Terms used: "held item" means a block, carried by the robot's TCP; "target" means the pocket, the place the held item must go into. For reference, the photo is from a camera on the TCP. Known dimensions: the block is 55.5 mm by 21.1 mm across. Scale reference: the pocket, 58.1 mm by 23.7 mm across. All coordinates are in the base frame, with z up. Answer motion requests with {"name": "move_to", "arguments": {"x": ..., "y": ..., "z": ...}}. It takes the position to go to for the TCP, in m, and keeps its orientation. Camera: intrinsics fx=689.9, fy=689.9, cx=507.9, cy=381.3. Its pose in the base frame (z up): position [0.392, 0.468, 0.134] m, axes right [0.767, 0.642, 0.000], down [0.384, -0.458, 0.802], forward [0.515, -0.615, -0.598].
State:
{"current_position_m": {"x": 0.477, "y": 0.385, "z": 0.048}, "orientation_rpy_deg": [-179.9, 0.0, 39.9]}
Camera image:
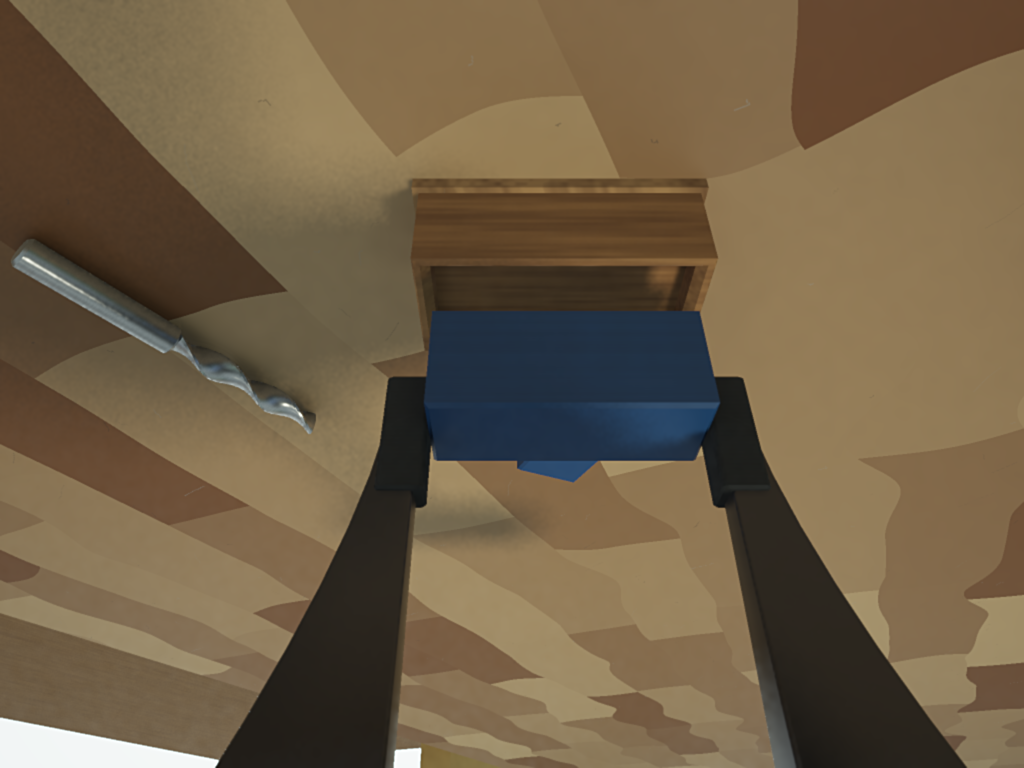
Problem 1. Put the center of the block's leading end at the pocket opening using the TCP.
{"name": "move_to", "arguments": {"x": 0.478, "y": 0.384, "z": 0.038}}
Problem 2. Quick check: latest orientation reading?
[-179.9, 0.0, 39.9]
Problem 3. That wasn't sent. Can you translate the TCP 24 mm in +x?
{"name": "move_to", "arguments": {"x": 0.501, "y": 0.385, "z": 0.048}}
